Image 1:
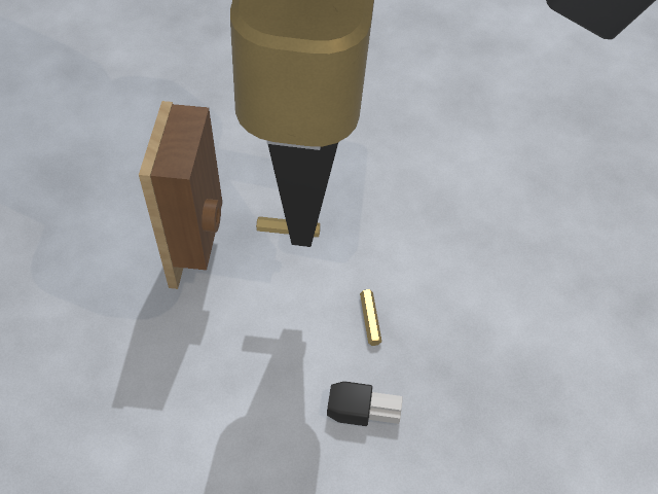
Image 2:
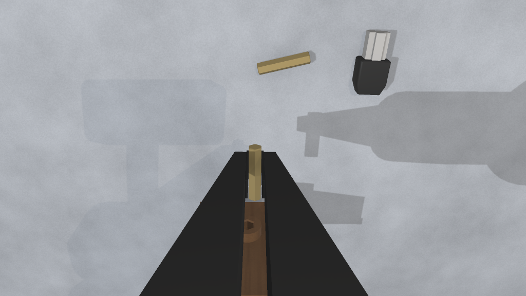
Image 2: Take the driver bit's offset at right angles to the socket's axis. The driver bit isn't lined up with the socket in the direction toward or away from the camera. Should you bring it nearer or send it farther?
Farther

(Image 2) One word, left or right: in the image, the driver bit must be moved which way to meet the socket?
left

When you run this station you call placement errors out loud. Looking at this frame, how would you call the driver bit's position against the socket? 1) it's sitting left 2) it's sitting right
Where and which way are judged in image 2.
2

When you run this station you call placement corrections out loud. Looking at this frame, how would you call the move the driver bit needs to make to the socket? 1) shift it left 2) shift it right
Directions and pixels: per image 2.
1
